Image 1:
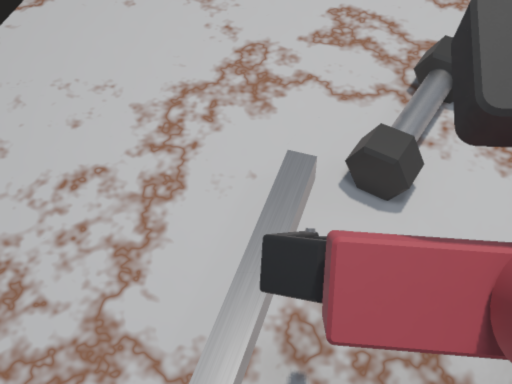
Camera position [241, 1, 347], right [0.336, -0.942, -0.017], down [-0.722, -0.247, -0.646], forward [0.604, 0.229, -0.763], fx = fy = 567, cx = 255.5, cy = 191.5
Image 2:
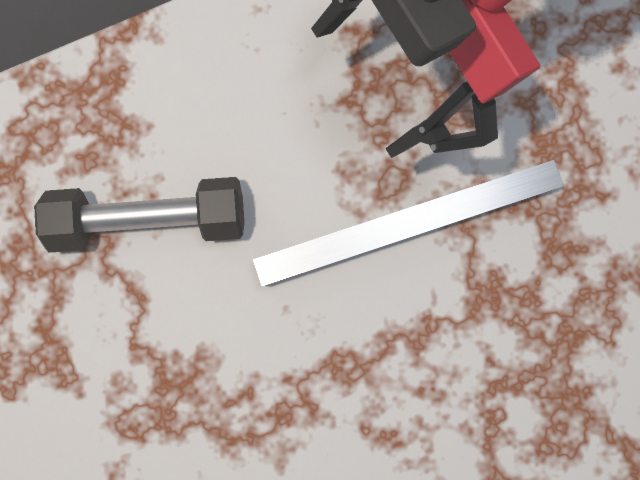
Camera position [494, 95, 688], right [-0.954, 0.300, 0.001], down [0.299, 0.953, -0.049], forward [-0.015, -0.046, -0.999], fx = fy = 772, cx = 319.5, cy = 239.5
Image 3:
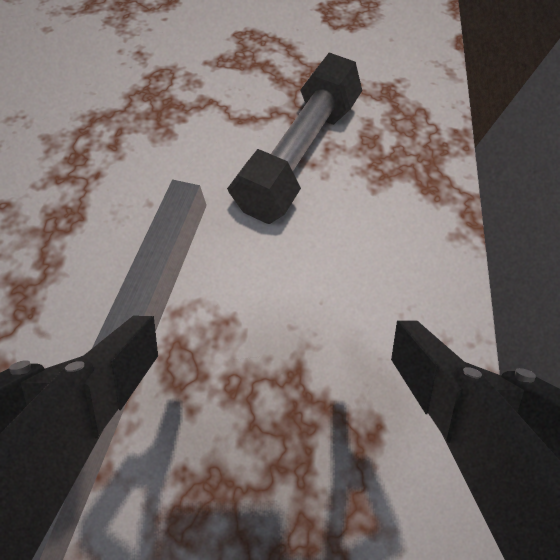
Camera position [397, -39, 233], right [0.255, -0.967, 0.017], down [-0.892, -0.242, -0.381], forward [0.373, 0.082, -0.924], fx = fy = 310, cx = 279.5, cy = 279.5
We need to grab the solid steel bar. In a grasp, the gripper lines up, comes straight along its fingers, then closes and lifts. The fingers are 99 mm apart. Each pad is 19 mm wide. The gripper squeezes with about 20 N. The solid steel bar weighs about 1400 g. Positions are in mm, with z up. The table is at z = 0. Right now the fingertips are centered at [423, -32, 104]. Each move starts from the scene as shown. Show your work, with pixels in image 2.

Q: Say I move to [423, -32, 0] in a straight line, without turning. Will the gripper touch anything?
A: Path of the gripper's tip: [358, 90] to [352, 118]
Height above the table: 104 mm to 0 mm
After 99 mm, a finger hits the table at [329, 66].
Answer: Yes

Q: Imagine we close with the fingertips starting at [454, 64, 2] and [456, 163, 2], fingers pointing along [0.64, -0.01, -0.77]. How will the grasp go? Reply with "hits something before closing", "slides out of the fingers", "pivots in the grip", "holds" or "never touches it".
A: Open fingertips: [352, 230] and [383, 337]
Their height above the table: 2 mm
Way in: a finger hits the solid steel bar at [388, 214].
Answer: hits something before closing

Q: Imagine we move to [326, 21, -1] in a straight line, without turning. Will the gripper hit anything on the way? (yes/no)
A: Path of the gripper's tip: [358, 90] to [473, 142]
Height above the table: 104 mm to -1 mm
After 106 mm, a finger hits the solid steel bar at [481, 183].
Answer: yes

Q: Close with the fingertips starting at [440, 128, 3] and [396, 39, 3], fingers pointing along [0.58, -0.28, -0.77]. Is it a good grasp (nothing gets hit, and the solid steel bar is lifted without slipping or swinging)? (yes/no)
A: Open fingertips: [389, 294] and [405, 184]
Their height above the table: 3 mm
Way in: a finger hits the table at [415, 184].
Answer: no

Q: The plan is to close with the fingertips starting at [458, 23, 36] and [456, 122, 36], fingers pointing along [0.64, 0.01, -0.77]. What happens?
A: Open fingertips: [333, 183] and [371, 294]
Their height above the table: 36 mm
Way in: clear.
Between the pads: nothing. They close 4 mm short of it.
Answer: The fingers miss it, and close on air.

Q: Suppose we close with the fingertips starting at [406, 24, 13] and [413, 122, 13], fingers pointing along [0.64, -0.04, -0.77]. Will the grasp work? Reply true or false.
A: Open fingertips: [390, 169] and [417, 279]
Their height above the table: 13 mm
Way in: clear.
The fingers overlap it by 26 mm from their tips.
Width at the pads: 26 mm
Once gripped, the pads press on it about 5° from head-on.
Weight: about 1400 g
Center of mass: [406, 223]
The pads can hold that.
Answer: true
